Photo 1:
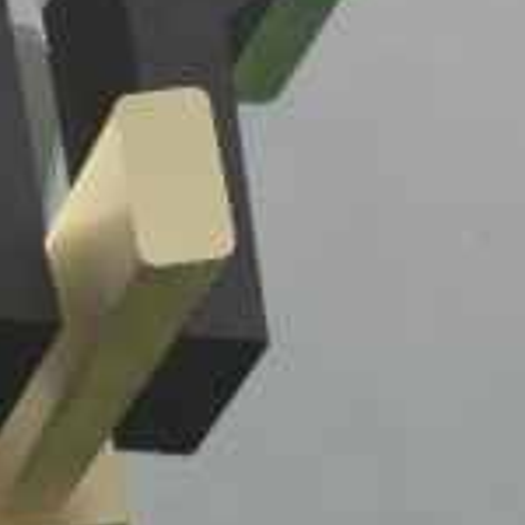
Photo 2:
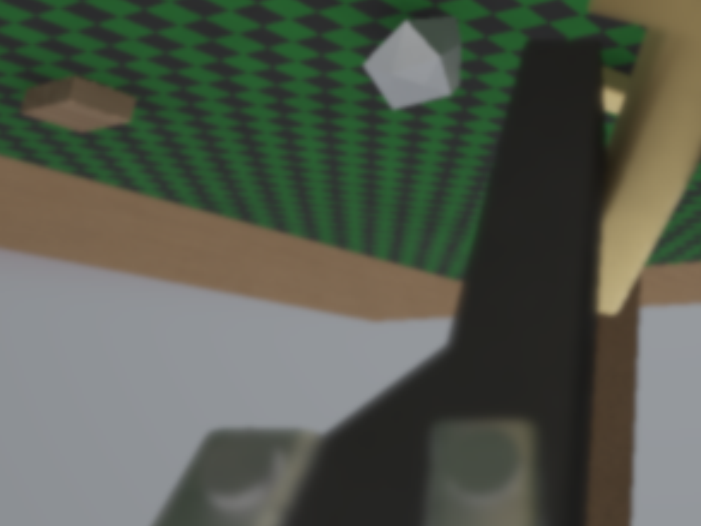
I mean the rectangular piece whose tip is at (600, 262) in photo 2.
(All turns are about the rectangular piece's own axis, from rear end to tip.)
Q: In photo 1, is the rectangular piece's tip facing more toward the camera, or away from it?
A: Toward

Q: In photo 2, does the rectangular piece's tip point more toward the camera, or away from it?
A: Away

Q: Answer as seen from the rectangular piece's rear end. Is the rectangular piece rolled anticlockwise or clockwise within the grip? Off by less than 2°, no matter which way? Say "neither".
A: Clockwise

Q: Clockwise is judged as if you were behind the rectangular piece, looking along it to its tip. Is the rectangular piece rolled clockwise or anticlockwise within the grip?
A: Clockwise

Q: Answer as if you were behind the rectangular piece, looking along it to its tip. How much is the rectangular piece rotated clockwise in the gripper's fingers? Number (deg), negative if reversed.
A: 9

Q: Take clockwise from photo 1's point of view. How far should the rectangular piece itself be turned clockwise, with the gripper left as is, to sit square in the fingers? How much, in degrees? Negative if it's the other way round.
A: 9
